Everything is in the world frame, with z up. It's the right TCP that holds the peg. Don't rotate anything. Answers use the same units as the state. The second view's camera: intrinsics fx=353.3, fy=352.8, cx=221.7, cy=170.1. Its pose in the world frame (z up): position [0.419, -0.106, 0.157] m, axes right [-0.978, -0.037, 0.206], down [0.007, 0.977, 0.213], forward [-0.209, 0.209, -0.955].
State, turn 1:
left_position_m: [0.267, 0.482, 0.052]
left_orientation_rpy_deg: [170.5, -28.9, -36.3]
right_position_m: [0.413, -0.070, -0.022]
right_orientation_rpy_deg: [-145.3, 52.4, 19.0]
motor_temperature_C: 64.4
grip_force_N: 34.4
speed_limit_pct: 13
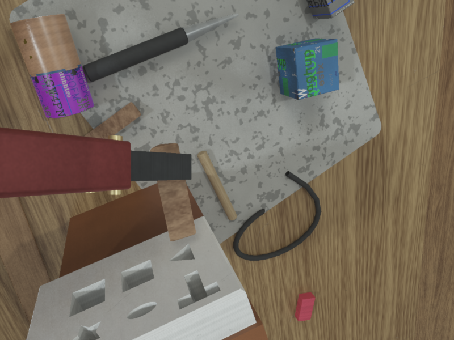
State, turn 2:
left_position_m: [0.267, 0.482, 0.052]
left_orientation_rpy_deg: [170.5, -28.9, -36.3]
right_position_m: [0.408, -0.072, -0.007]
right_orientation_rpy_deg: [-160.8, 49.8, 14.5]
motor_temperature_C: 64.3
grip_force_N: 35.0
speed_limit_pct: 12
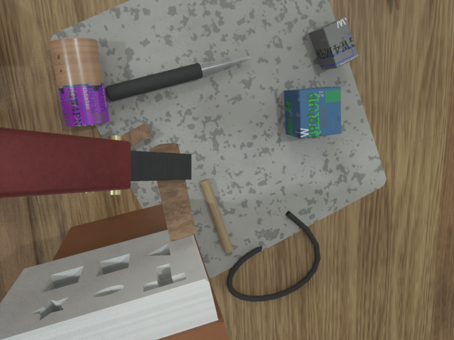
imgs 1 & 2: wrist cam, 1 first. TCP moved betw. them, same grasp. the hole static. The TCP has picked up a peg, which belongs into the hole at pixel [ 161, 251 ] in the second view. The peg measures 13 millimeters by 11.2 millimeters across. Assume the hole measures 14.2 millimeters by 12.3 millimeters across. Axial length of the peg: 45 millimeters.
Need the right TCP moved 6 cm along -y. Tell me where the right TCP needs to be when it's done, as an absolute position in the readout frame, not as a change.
[0.408, -0.132, -0.007]

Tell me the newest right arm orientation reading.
[-160.8, 49.8, 14.5]
